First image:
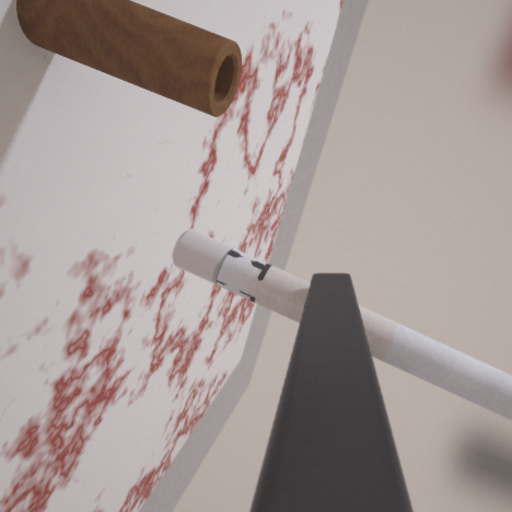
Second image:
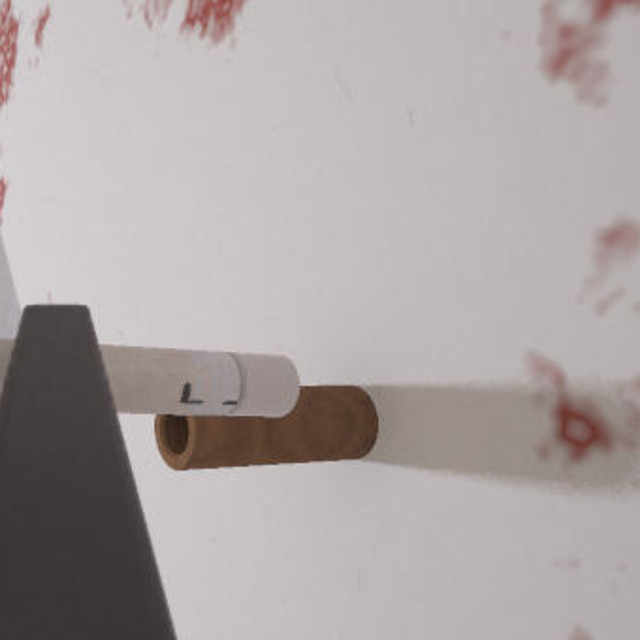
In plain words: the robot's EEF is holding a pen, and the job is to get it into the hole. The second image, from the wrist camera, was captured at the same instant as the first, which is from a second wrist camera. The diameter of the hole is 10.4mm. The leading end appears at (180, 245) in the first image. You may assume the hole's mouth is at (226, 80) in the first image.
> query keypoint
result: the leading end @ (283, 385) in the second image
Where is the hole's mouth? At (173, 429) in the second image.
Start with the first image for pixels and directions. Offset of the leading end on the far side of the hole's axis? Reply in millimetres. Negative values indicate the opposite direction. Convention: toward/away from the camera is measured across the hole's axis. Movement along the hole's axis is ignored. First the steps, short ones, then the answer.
The first image: leading end at (180, 245), hole at (226, 80)
The second image: leading end at (283, 385), hole at (173, 429)
Let g be the gap along the axis, d the offset away from the first image's camera, and s the offset downward in the first image
s ≈ 39.8 mm
In the first image it looks -0.2 mm out along the axis: 0.93 g + 0.37 d - 0.07 s = -0.2
In the second image it looks -6.2 mm across the axis (down is positive): -0.99 d - 0.14 s = -6.2
Solving: g = 2.5 mm, d = 0.6 mm
Answer: 0.6

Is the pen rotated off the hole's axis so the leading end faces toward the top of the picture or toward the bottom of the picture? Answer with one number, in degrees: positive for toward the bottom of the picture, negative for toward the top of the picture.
-3

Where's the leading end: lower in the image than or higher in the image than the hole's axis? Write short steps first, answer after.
Leading end at (180, 245), hole at (226, 80)
Gap along the axis ≈ 2.4 mm
Pushed straight in, it lands at (171, 242)
Its miss has a component of 170.4 px toward the bottom of the picture
Scale that way ≈ 4.28 px/mm
Offset = 170.4 / 4.28 = 39.8 mm
Answer: lower

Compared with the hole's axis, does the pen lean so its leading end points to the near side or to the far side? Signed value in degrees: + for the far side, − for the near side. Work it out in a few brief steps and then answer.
If it were straight, the pen would be seen about 69° from end-on
It's seen about 72° from end-on
Its back end leans 72 - 69 = 3° to the far side, so its leading end points to the near side
Answer: -3
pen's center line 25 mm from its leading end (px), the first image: (274, 288)
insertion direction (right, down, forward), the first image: [-0.92, -0.38, 0.04]
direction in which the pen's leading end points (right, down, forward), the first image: [-0.91, -0.42, 0.00]
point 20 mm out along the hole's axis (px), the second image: (85, 432)
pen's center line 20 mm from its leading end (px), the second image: (178, 381)
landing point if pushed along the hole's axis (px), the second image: (295, 385)
